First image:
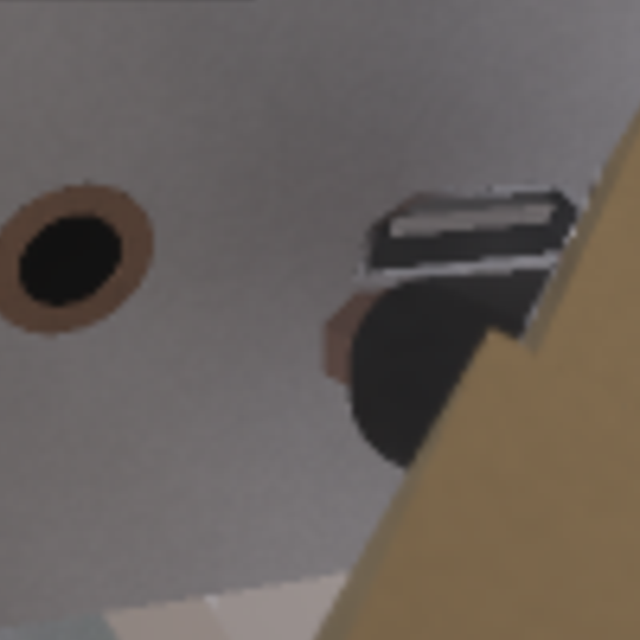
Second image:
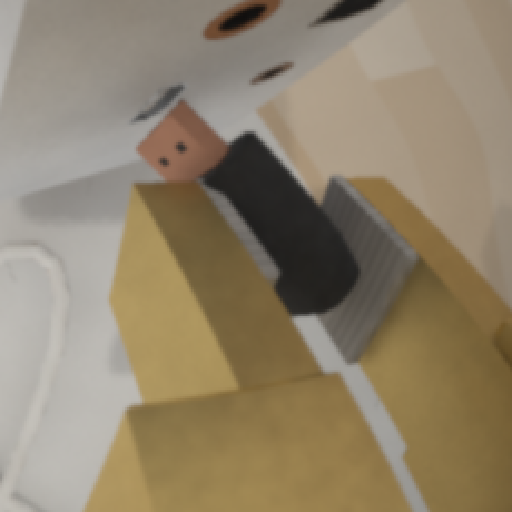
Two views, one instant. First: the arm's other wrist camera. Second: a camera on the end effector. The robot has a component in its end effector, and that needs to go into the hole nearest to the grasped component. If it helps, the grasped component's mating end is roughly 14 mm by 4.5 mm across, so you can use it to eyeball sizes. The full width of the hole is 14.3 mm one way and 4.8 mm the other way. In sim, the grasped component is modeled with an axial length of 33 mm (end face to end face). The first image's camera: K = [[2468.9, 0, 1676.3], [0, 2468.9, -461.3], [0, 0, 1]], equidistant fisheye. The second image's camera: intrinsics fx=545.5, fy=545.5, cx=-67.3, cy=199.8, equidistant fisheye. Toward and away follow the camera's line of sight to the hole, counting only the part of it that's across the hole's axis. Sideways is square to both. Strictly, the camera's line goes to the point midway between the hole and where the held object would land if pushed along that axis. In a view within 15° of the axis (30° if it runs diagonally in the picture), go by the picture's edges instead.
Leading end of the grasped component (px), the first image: (430, 324)
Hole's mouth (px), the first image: (479, 228)
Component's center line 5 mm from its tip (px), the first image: (474, 344)
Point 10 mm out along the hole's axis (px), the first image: (566, 338)
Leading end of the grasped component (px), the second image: (159, 122)
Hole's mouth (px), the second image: (159, 103)
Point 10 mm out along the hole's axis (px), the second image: (183, 167)
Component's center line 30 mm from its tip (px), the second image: (301, 276)
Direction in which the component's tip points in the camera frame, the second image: [-0.68, -0.70, 0.19]
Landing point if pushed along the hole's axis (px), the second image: (149, 97)
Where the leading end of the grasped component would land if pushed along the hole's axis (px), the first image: (400, 282)
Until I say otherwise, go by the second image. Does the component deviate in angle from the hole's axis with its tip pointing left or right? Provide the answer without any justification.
Left
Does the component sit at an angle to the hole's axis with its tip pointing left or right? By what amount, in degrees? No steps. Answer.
Left, 25 deg
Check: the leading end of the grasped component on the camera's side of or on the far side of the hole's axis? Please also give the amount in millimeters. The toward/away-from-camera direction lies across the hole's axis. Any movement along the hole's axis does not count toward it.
Camera's side, 6 mm
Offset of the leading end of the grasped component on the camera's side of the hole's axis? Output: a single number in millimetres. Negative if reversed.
6
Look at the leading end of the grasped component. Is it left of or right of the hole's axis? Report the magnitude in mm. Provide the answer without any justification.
Left, 1 mm
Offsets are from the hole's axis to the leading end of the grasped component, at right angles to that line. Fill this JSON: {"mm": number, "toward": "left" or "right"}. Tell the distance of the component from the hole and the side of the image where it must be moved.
{"mm": 1, "toward": "right"}
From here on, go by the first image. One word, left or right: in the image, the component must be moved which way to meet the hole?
right
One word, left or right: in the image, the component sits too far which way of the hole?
left
